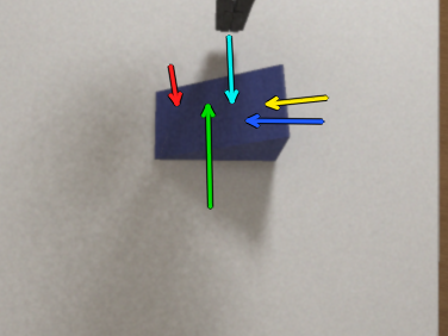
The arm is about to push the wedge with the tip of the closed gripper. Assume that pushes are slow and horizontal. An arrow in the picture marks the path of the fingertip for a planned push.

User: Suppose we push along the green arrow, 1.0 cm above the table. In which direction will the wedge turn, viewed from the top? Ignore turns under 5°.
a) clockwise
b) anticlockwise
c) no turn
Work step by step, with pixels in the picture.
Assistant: The push goes from (210, 206) to (208, 106).
In the picture, it goes mostly up.
The center of mass is at (233, 117).
The push's line passes left of the center of mass.
Pushing up, left of the center of mass, turns it clockwise.
Answer: a
